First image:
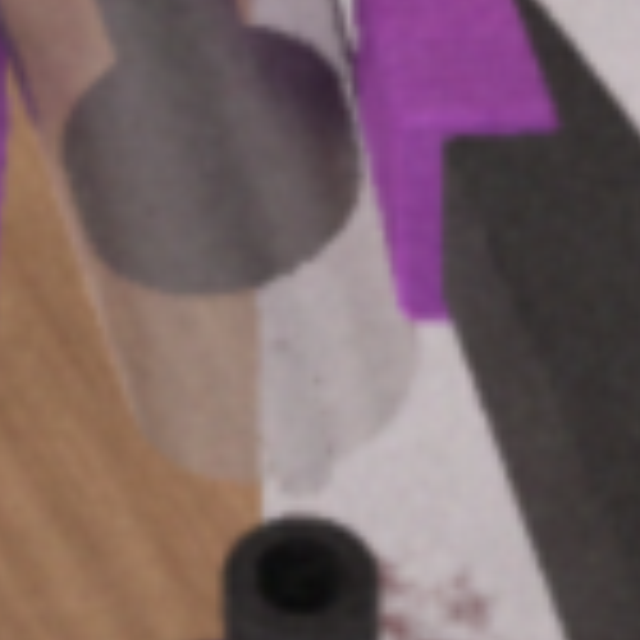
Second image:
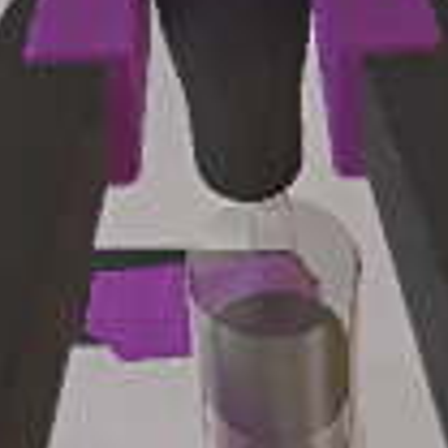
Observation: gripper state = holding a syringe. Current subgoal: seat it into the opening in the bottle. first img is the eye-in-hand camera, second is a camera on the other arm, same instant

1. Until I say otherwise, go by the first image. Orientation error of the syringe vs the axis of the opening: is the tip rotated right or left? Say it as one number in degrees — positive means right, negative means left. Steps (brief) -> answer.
Tip at (304, 474)
30 mm back along its center line: (222, 192)
If it were straight, that would be at (302, 185)
The difference has a component of 79.4 px left
At about 15.27 px/mm, that's 79.4 / 15.27 = 5.2 mm
Its rear end leans asin(5.2 / 30) = 10° that way, so its tip points right
Answer: 10
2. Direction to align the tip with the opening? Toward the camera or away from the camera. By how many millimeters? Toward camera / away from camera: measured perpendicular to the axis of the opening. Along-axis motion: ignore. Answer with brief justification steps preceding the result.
The first image: tip at (304, 474), opening at (300, 575)
The second image: tip at (270, 196), opening at (249, 156)
Let g be the gap along the axis, d the offset away from the first image's camera, and s the offset to the right in the first image
s ≈ 0.4 mm
In the first image it looks 7.2 mm out along the axis: 0.59 g + 0.8 d = 7.2
In the second image it looks 1.9 mm across the axis (right is positive): 0.99 d + 0.14 s = 1.9
Solving: g = 9.7 mm, d = 1.9 mm
Answer: Toward, 1.9 mm
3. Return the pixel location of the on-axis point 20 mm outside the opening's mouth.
(298, 402)
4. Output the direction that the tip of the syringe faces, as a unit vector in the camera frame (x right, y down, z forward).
[0.22, 0.72, 0.66]
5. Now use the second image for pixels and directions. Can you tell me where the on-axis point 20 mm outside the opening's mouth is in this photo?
(257, 242)
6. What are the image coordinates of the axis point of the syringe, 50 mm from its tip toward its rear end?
(279, 437)
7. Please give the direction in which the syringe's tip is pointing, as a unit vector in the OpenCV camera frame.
[-0.06, -0.72, -0.69]
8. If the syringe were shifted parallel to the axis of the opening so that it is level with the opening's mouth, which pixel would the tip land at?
(266, 153)
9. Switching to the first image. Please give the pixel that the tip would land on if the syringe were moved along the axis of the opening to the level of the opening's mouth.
(305, 555)
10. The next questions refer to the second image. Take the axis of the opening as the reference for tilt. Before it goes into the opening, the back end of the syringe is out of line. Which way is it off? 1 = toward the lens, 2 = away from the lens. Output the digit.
1
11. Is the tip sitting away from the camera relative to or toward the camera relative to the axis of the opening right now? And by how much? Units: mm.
Away, 0.1 mm
